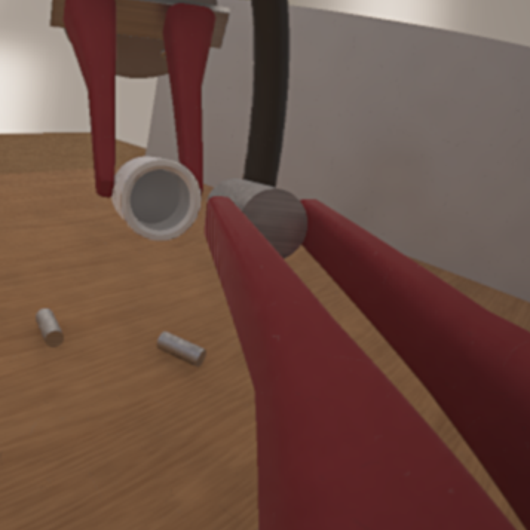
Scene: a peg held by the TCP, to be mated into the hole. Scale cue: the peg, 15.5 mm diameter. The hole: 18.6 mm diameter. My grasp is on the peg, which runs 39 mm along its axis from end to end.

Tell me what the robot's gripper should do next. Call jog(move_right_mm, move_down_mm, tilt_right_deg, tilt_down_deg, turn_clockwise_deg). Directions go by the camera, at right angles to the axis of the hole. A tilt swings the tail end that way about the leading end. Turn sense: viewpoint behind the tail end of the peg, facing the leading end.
jog(-16.9, 0.2, 3, 0, 0)
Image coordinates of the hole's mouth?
[161, 200]
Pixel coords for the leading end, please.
[234, 206]
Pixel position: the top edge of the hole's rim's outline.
[161, 169]
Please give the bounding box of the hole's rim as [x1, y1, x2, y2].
[130, 169, 191, 231]
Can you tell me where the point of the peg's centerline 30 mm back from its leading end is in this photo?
[262, 220]
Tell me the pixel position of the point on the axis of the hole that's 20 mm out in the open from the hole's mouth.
[172, 206]
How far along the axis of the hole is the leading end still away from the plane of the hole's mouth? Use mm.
Can't tell exactly when looking along the axis: probably 16 to 36 mm. A look from the side would settle it.
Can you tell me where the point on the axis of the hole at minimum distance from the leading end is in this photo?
[173, 207]
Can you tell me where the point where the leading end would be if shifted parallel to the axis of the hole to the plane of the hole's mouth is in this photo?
[215, 200]
